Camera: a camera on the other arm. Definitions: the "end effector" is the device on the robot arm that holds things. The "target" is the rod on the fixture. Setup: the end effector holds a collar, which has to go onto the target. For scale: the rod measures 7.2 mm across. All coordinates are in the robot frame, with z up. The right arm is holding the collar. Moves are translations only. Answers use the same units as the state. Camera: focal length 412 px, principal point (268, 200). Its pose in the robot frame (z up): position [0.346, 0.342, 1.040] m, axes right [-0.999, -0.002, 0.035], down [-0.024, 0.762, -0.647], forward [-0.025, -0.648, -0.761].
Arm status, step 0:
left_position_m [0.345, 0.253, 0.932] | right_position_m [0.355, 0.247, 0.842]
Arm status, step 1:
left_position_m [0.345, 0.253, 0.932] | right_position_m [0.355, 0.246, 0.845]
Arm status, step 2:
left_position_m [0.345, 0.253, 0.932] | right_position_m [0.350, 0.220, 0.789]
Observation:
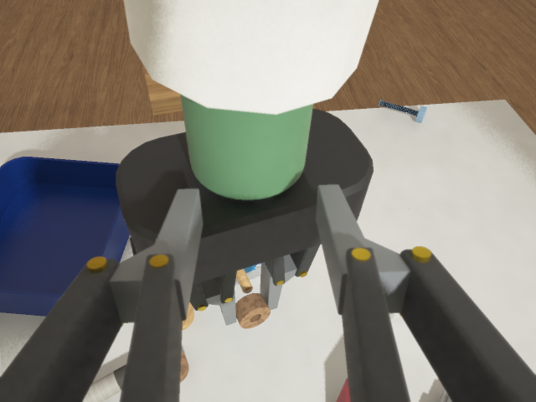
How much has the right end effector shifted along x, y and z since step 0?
[-0.005, -0.027, -0.053]
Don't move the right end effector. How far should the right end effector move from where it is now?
[0.000, 0.000, 0.000]
